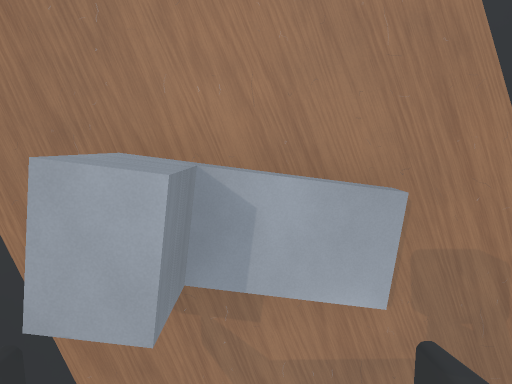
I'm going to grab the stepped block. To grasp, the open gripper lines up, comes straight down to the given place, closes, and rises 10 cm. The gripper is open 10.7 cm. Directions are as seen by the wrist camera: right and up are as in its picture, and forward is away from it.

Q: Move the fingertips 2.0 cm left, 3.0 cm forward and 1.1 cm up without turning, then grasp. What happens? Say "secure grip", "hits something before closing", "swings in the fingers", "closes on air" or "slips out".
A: secure grip
